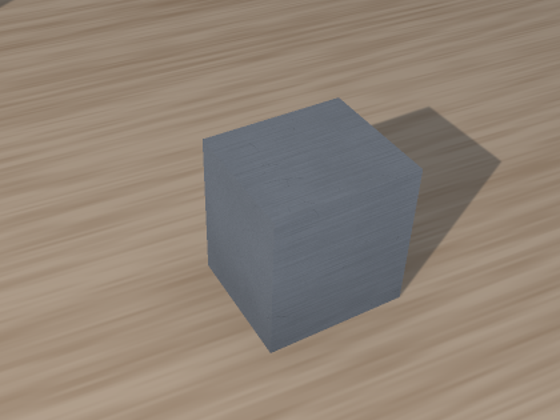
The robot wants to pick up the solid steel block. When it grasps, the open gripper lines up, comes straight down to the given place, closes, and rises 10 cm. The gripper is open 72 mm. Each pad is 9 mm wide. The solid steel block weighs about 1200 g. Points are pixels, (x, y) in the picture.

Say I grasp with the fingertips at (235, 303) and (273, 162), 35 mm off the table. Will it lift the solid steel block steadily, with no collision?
No
